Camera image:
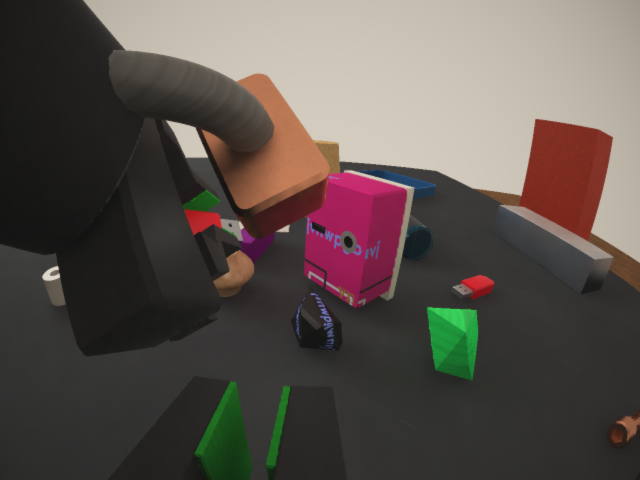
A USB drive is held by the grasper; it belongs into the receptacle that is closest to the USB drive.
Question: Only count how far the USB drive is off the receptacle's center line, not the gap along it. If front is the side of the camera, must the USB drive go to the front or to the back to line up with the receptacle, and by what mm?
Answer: To the back, 3.4 mm.

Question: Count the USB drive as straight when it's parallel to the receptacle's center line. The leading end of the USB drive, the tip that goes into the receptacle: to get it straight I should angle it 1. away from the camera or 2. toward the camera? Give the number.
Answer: 2

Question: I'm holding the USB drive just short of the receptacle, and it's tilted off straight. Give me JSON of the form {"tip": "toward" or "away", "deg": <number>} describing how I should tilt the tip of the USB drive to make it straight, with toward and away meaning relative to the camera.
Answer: {"tip": "toward", "deg": 8}

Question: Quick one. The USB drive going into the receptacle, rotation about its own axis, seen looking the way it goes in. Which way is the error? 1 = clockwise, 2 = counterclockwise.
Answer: 1

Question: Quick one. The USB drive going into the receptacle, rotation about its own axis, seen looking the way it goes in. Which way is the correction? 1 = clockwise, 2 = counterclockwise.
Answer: 2

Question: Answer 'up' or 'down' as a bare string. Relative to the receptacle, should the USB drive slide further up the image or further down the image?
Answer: down

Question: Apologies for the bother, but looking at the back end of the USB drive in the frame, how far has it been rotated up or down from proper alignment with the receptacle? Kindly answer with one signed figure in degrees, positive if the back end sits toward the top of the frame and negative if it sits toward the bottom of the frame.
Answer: +15°
